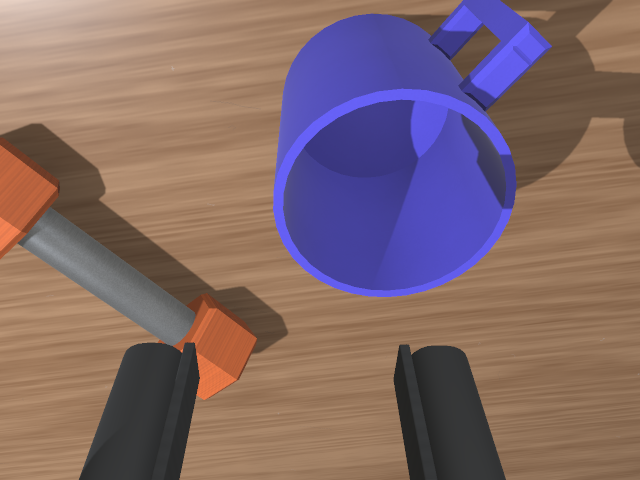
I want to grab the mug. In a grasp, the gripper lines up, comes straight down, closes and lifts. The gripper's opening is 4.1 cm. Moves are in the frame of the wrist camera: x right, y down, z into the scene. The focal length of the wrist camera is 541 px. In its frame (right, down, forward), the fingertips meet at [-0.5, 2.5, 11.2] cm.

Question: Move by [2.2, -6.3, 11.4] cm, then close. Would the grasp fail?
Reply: Yes

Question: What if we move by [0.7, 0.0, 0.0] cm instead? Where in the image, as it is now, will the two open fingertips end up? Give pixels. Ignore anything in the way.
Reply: [230, 359] and [428, 361]

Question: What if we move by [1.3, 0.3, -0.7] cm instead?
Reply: [256, 381] and [466, 382]

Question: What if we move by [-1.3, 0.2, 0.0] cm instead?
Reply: [136, 368] and [335, 369]

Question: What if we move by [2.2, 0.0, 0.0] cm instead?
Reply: [304, 359] and [500, 361]

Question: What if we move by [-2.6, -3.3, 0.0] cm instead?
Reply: [72, 201] and [272, 204]

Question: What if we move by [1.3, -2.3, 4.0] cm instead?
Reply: [274, 245] and [420, 247]

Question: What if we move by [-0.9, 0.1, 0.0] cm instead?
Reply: [154, 366] and [353, 368]
